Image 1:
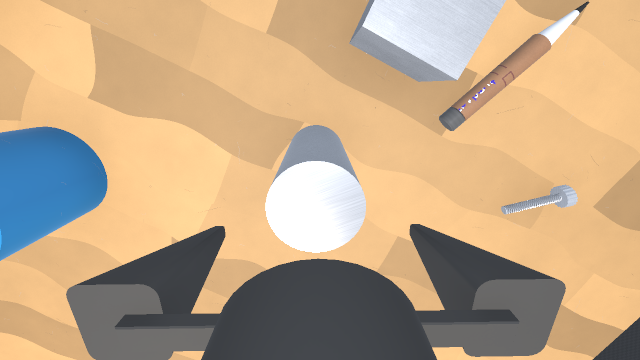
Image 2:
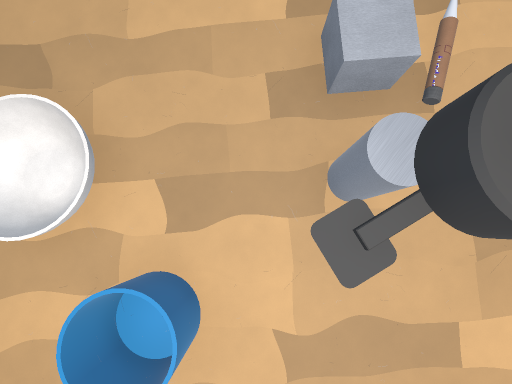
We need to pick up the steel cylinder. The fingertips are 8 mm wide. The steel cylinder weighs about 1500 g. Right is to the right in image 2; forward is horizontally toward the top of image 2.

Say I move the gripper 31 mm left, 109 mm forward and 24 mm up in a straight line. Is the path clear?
Yes
